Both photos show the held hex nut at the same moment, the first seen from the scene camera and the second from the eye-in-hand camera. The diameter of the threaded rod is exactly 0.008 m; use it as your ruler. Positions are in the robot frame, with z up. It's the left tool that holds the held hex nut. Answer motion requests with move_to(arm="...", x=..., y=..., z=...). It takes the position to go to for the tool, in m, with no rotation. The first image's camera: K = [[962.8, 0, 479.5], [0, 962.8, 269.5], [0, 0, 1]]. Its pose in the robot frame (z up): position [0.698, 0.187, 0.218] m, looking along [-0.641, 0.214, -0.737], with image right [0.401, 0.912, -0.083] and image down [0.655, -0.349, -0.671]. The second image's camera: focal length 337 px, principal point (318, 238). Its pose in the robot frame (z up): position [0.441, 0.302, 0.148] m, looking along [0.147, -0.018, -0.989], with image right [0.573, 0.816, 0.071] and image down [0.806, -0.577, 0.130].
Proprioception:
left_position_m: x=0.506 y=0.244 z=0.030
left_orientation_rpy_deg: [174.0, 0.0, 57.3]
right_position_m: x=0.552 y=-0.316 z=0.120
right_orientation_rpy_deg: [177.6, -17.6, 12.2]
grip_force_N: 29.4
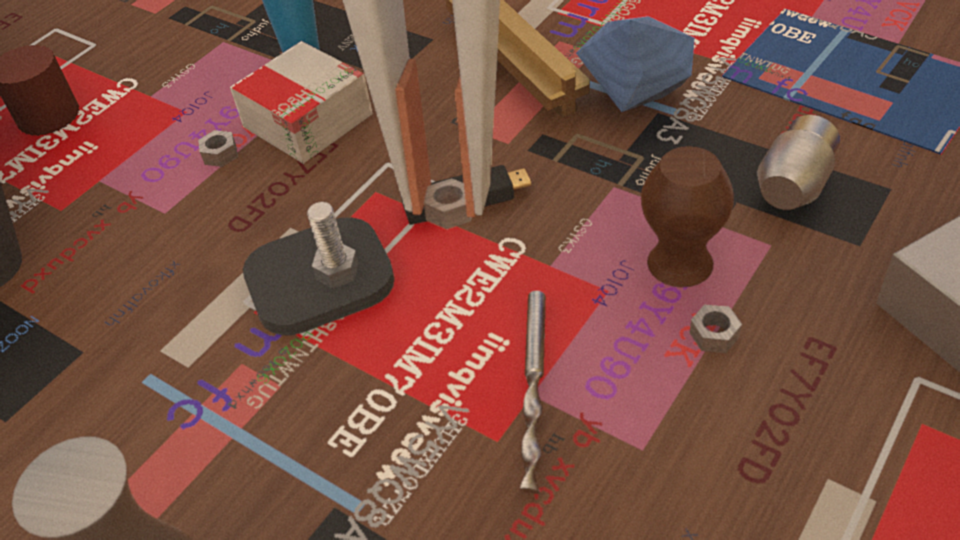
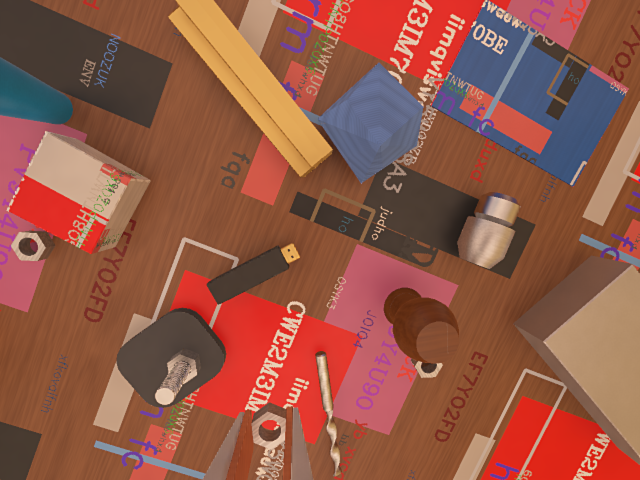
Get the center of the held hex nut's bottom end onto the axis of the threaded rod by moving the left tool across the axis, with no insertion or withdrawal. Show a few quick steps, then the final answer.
Now at x=0.506 y=0.244 z=0.030
Move by x=-0.030 y=-0.032 z=0.000
x: 0.506 - 0.030 = 0.476
y: 0.244 - 0.032 = 0.212
z: 0.030 + 0.000 = 0.030
Answer: move_to(arm="left", x=0.476, y=0.212, z=0.030)
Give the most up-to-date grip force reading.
29.4 N
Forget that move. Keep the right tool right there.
move_to(arm="right", x=0.552, y=-0.316, z=0.120)
